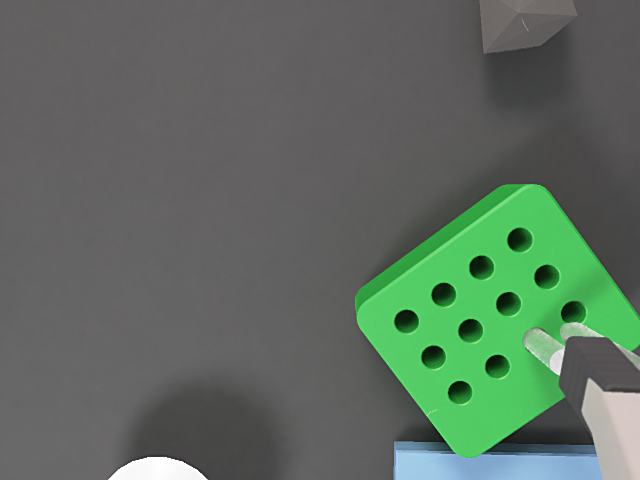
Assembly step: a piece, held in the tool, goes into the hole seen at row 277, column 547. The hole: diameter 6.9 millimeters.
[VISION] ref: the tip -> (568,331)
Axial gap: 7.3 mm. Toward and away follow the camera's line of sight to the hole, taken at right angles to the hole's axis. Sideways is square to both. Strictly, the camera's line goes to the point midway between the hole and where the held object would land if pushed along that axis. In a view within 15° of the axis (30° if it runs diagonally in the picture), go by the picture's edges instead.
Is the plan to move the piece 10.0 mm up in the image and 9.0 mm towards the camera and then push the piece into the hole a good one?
Yes. It's already straight, so go ahead.
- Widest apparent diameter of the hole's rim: 25 px
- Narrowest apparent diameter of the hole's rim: 24 px
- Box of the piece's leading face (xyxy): [559, 322, 576, 339]
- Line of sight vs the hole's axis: 22.5 deg
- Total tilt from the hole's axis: 0.2 deg
